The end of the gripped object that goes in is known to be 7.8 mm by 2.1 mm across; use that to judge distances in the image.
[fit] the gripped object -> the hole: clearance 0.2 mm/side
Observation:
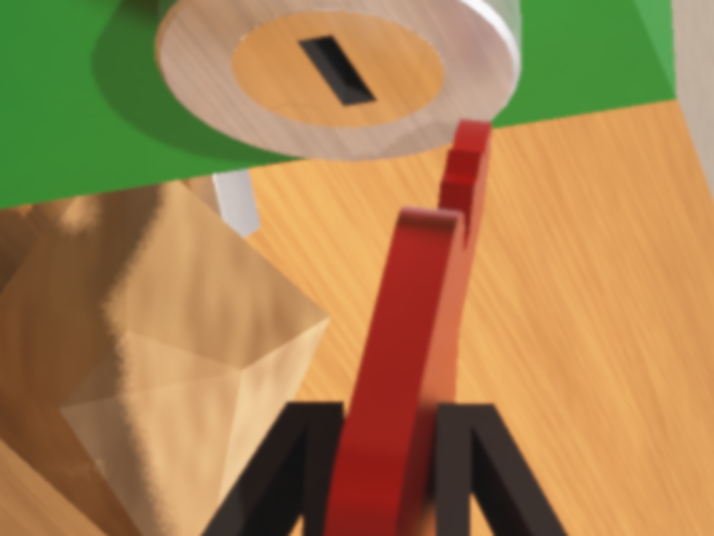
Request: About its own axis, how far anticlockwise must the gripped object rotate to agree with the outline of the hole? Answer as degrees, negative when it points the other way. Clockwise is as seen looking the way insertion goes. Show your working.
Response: Across its tip, its midline runs from [459, 132] to [491, 136]
Matched to the hole, that would run from [460, 136] to [491, 132]
So it's rolled about 19° clockwise
Answer: 19
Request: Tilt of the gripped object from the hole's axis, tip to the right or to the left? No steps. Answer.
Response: Right
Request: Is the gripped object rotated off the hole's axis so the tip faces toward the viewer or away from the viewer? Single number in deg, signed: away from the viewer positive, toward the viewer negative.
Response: 20
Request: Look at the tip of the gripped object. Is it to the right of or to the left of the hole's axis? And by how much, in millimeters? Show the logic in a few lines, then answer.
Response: Tip at [475, 134], hole at [338, 71]
Gap along the axis ≈ 2.6 mm
Pushed straight in, it lands at [476, 101]
Its miss has a component of 138.8 px to the right
Scale that way ≈ 15.18 px/mm
Offset = 138.8 / 15.18 = 9.1 mm
Answer: 9.1 mm right
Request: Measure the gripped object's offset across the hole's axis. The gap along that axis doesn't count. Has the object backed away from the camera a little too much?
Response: Yes
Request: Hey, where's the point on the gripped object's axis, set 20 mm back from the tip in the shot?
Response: [431, 342]
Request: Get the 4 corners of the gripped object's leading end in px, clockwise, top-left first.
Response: [460, 118], [492, 122], [490, 150], [458, 146]
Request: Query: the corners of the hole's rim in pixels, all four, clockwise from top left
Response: [296, 40], [332, 33], [378, 100], [343, 106]
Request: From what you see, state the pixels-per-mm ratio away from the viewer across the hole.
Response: 8.5
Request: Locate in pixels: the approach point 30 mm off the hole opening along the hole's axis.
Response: [314, 507]
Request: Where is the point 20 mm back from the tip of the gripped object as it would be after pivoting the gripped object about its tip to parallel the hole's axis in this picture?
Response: [472, 413]
